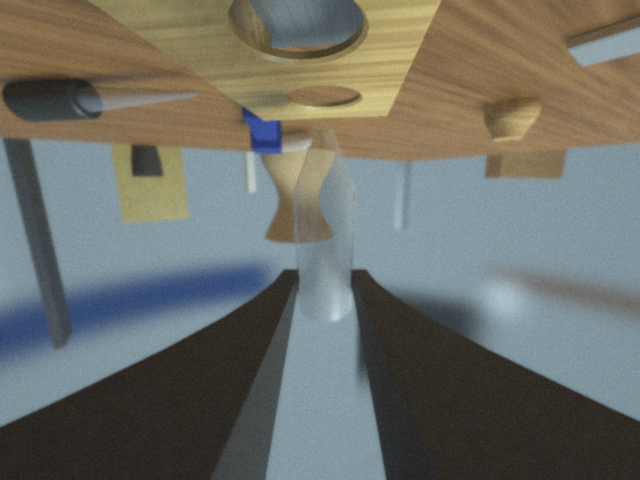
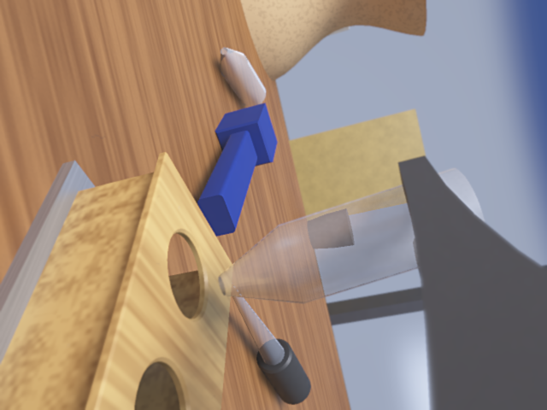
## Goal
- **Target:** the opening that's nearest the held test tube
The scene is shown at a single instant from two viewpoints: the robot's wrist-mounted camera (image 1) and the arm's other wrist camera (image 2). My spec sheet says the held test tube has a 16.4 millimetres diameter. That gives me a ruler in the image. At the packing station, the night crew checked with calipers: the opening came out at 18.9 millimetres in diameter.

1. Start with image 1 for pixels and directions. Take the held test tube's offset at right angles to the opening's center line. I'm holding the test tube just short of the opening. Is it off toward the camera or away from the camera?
It's off toward the camera.
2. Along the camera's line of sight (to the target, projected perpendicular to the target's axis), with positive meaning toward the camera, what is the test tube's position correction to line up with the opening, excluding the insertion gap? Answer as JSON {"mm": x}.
{"mm": -5.5}
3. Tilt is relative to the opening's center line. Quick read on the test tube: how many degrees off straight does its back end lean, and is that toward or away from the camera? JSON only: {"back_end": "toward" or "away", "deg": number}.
{"back_end": "away", "deg": 9}
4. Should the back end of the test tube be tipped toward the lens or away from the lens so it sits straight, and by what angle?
Toward the lens, 9°
